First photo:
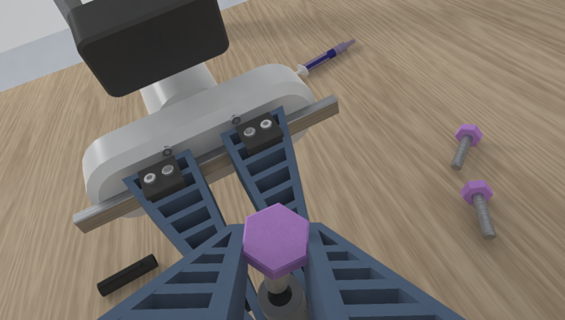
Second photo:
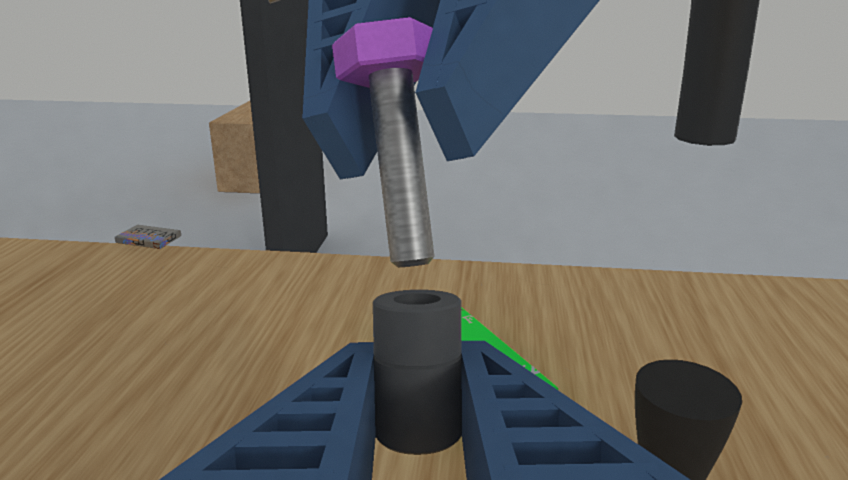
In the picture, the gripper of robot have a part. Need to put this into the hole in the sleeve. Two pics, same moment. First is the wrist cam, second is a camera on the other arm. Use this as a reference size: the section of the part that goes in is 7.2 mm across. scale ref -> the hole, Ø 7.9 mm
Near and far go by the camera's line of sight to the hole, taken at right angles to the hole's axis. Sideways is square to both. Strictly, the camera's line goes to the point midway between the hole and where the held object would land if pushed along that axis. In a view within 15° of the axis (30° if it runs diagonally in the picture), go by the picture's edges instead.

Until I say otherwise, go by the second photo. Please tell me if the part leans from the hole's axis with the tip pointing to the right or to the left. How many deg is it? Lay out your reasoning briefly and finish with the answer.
Tip at (413, 265)
30 mm back along its center line: (391, 82)
If it were straight, that would be at (410, 76)
The difference has a component of 20.0 px to the left
At about 6.27 px/mm, that's 20.0 / 6.27 = 3.2 mm
Its rear end leans asin(3.2 / 30) = 6° that way, so its tip points to the right
Answer: right, 6°
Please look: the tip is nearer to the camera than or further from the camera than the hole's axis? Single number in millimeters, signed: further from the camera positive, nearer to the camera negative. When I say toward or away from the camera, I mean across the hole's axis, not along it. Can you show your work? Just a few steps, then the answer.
The second photo: tip at (413, 265), hole at (417, 298)
The first photo: tip at (276, 282), hole at (279, 293)
Let g be the gap along the axis, d the offset away from the second photo's camera, and s the offset to the right in the second photo
s ≈ -0.5 mm
In the second photo it looks 5.3 mm out along the axis: 0.97 g + 0.23 d = 5.3
In the first photo it looks 3.4 mm out along the axis: 0.37 g - 0.93 d - 0.03 s = 3.4
Solving: g = 5.8 mm, d = -1.3 mm
Answer: -1.3
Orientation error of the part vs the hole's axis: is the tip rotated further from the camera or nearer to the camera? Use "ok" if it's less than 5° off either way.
nearer
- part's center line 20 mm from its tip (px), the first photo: (276, 261)
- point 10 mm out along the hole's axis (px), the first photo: (274, 282)
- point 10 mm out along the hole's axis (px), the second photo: (416, 239)
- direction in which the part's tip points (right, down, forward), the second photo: [0.12, 0.99, -0.01]
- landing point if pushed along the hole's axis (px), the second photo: (413, 300)
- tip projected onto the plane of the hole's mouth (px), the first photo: (279, 289)
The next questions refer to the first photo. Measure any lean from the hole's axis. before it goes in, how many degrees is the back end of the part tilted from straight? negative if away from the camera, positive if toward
+8°
